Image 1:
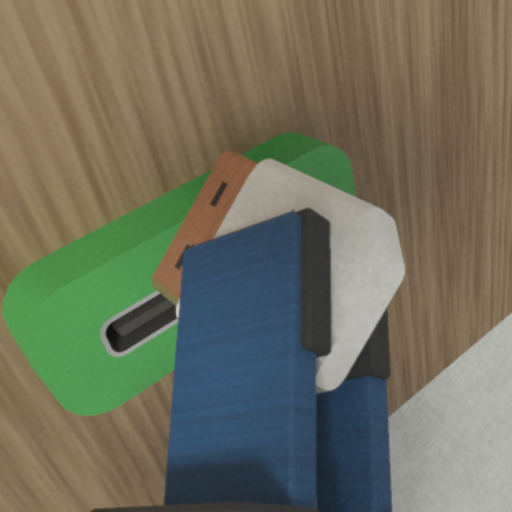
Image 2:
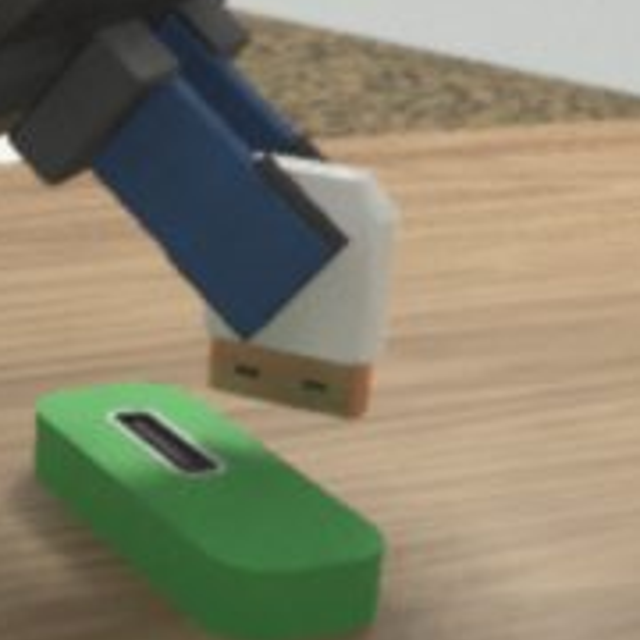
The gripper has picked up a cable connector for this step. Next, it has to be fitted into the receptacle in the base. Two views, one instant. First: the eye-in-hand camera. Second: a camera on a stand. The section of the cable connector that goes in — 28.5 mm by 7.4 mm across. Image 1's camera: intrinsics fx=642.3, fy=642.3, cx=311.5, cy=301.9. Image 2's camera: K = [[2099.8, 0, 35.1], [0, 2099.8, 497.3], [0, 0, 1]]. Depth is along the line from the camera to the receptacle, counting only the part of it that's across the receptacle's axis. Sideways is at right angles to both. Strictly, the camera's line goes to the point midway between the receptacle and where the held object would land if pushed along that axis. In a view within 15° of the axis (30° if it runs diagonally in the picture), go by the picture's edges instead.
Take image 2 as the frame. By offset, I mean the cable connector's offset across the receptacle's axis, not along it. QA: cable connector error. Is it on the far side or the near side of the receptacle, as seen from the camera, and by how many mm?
Far side, 3 mm
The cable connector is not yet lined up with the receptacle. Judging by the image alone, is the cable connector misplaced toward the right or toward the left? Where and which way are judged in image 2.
Toward the right
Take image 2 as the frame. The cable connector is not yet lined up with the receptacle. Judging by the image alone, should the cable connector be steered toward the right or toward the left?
Toward the left
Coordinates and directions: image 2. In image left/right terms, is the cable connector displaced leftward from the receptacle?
No
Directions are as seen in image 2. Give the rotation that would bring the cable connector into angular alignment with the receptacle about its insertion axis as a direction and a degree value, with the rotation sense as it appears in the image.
clockwise 37.7 deg
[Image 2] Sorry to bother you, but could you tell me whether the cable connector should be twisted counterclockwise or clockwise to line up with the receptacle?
Clockwise
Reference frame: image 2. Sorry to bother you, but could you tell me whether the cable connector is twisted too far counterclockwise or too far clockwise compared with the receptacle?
Counterclockwise
